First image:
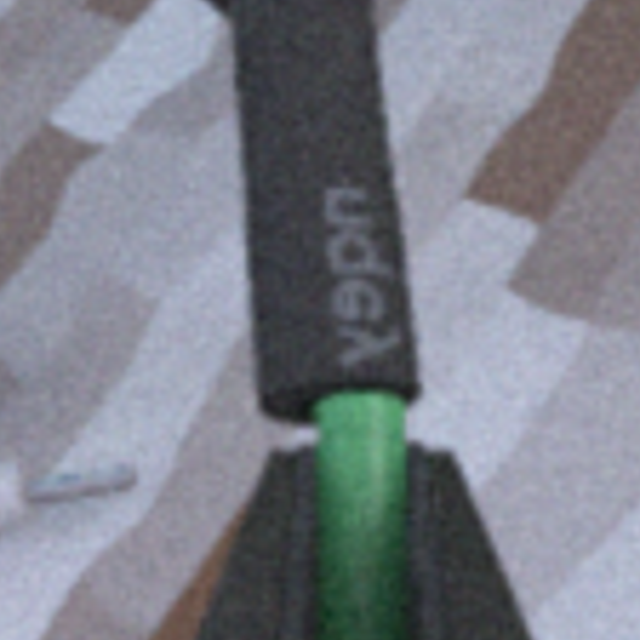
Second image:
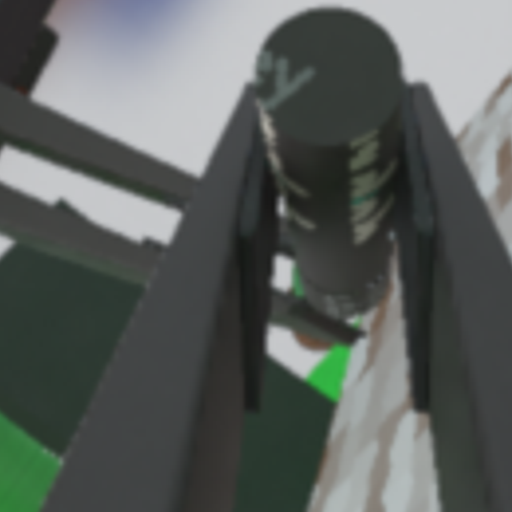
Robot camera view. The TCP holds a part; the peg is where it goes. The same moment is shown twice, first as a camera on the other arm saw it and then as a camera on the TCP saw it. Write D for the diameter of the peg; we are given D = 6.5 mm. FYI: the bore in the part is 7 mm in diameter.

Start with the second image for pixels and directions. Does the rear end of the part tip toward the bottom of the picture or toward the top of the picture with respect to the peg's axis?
Up

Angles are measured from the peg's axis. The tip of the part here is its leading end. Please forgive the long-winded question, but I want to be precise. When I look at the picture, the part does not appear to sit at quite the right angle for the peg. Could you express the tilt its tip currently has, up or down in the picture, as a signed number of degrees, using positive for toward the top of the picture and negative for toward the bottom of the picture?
-6.5°

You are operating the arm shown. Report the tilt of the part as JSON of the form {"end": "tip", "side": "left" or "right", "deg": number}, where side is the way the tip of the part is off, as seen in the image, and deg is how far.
{"end": "tip", "side": "right", "deg": 1.9}

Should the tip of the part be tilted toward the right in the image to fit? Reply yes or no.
no
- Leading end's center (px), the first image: (340, 405)
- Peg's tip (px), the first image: (361, 410)
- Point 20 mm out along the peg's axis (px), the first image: (359, 168)
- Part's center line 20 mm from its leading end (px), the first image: (316, 164)
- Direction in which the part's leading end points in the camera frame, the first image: [0.10, 0.93, -0.36]
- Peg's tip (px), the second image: (313, 274)
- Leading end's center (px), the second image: (345, 275)
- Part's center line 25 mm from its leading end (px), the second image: (341, 228)
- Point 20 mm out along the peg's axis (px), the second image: (312, 257)
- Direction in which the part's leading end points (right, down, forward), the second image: [0.03, 0.46, 0.89]
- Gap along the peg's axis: 2 mm
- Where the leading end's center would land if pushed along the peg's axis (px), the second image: (345, 276)
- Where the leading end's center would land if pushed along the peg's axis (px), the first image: (340, 430)
